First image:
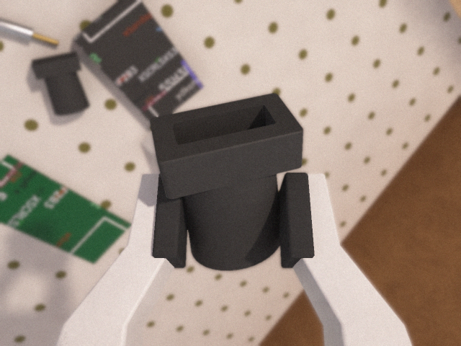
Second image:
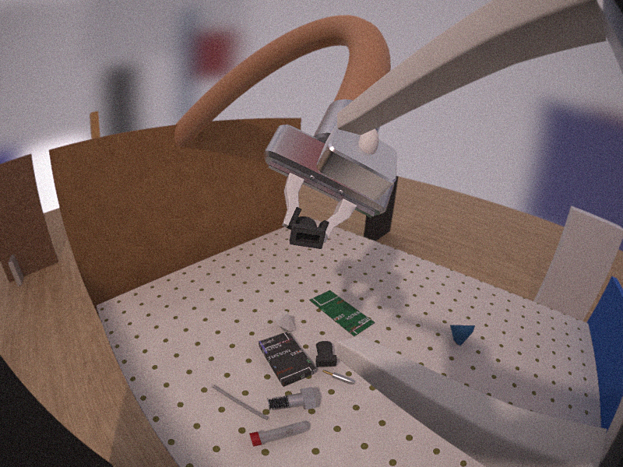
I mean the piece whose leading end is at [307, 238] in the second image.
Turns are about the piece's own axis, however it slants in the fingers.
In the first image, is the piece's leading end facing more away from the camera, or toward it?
Toward
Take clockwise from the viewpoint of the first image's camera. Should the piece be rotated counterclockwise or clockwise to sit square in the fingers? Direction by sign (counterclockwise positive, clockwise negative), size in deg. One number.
-15
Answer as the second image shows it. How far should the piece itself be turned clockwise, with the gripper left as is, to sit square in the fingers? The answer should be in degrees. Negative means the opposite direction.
15
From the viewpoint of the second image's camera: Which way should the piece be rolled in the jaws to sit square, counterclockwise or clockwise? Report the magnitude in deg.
Clockwise, 15°
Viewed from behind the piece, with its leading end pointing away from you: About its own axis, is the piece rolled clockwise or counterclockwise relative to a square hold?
Clockwise
